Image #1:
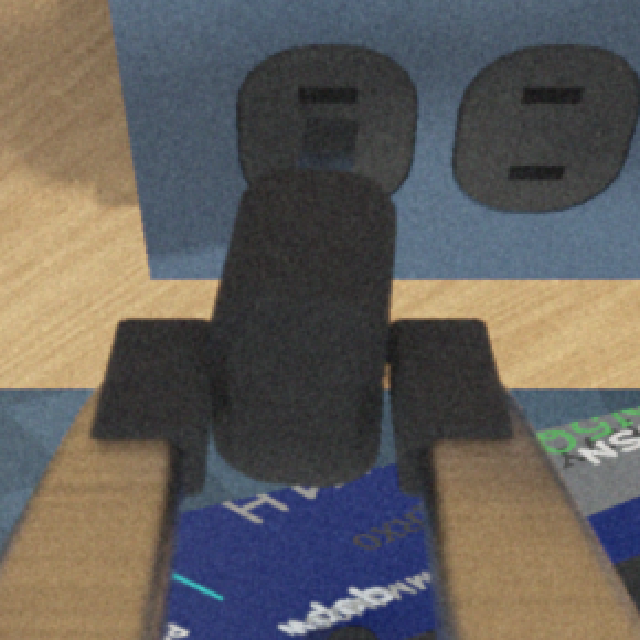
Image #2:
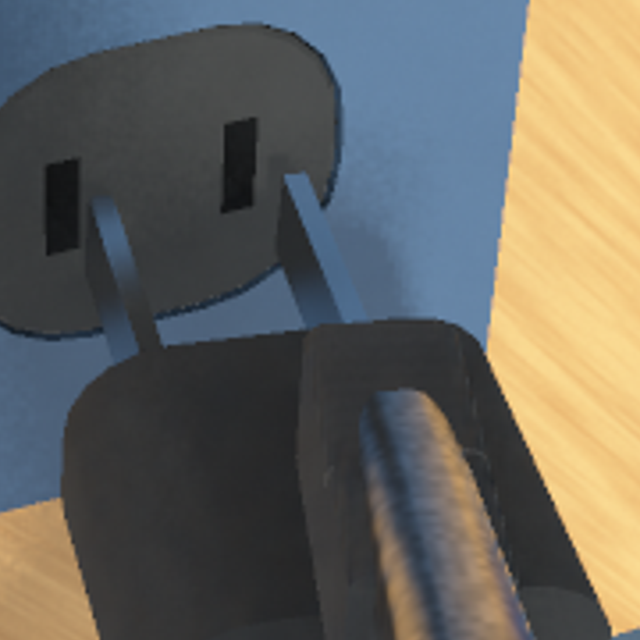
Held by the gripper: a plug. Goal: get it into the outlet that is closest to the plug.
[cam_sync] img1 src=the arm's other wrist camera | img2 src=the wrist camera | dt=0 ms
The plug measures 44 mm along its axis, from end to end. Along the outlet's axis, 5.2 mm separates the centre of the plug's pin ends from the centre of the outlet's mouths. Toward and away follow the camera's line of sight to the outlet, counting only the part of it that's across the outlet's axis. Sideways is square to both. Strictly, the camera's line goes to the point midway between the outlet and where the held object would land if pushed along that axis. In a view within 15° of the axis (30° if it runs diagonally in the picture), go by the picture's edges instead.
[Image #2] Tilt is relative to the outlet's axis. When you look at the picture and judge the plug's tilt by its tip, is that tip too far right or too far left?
The tip is too far right.
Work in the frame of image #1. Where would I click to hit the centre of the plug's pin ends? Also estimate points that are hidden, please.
[332, 167]
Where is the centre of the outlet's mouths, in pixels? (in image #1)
[326, 135]
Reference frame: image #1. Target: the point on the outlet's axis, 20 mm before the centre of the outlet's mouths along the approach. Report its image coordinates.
[328, 253]
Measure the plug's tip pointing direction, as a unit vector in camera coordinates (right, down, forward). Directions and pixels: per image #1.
[0.10, -0.68, 0.73]
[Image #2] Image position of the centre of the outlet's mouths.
[151, 186]
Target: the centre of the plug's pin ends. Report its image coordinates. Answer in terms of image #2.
[193, 218]
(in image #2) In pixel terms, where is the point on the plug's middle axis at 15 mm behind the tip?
[251, 378]
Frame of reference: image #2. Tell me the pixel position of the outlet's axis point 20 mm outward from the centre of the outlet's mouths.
[285, 358]
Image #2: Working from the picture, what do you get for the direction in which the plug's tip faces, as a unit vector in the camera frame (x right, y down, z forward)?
[-0.18, -0.68, 0.71]
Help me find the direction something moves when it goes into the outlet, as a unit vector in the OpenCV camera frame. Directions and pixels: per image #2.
[-0.35, -0.57, 0.74]
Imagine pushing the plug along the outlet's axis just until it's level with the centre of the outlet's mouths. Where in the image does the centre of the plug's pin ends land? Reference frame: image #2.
[160, 176]
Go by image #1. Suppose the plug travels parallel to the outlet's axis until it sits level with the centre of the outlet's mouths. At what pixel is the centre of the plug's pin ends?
[331, 138]
